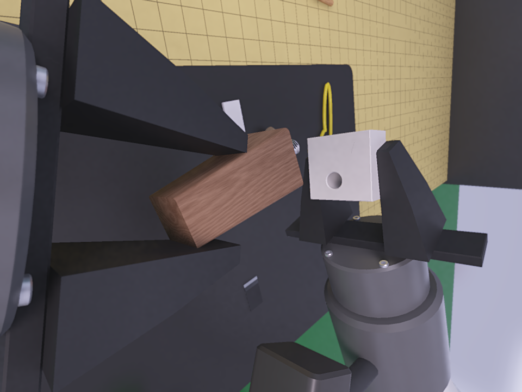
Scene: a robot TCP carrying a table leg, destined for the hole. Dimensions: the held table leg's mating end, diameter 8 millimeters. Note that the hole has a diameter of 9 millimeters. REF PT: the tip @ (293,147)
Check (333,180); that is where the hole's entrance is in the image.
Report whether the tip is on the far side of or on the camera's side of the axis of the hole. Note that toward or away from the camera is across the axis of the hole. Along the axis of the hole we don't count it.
Far side

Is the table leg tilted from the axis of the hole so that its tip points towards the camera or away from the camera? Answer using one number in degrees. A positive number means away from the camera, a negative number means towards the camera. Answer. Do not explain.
-2

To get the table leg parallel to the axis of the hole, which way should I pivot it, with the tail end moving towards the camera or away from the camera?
Towards

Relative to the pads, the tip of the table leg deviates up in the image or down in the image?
Up

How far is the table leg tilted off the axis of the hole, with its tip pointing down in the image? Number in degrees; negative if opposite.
-20
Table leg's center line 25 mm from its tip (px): (258,168)
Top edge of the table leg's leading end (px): (290,139)
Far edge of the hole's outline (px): (326,181)
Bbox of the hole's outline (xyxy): [326, 172, 341, 189]
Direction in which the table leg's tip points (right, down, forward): [0.64, -0.46, 0.61]
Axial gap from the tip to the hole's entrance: 28.4 mm
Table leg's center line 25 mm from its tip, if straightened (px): (255,148)
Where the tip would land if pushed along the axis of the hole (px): (325,146)
